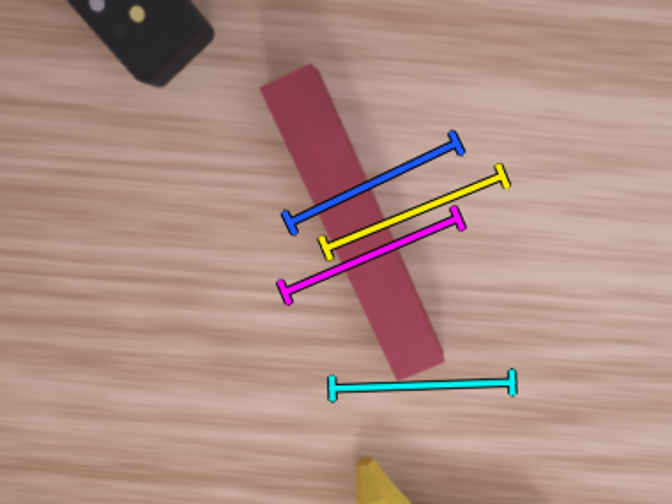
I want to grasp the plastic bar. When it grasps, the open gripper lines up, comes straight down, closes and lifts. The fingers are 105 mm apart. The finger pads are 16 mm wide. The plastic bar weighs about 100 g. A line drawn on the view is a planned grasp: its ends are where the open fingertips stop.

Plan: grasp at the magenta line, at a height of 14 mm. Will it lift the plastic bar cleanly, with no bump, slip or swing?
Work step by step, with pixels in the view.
Open fingertips: (284, 292) and (457, 218)
Way in: clear.
The fingers overlap it by 9 mm from their tips.
Width at the pads: 28 mm
Once gripped, the pads press on it head-on.
Weight: about 100 g
Center of mass: (359, 230), 15 mm horizontally from the middle of where it's gripped
The pads can hold that.
Answer: Yes
